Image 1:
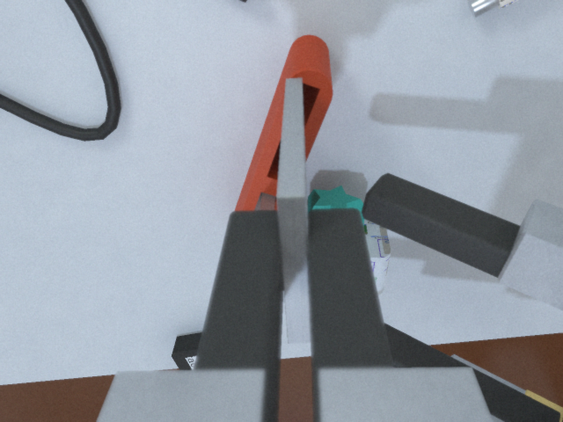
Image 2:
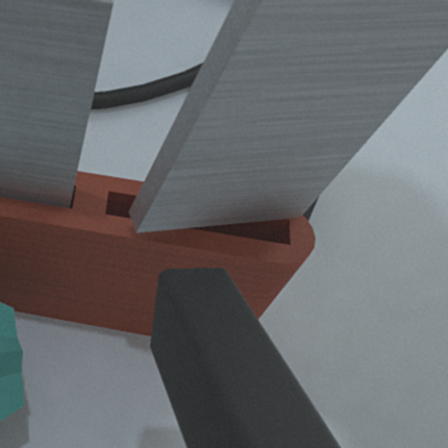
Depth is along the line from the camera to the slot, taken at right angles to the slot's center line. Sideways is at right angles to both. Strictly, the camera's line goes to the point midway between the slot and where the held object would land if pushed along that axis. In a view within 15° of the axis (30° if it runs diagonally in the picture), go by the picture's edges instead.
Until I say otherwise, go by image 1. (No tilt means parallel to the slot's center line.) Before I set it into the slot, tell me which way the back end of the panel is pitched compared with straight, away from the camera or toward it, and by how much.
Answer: Toward the camera by 5°
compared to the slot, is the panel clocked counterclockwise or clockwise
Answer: counterclockwise
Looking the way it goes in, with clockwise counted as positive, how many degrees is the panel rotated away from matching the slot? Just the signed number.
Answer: -22
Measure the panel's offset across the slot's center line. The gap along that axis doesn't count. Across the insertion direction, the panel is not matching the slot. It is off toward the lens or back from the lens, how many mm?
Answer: Toward the lens, 3.1 mm.
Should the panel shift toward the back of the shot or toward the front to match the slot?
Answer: Toward the back
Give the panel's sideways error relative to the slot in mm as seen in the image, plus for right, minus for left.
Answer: +1.9 mm
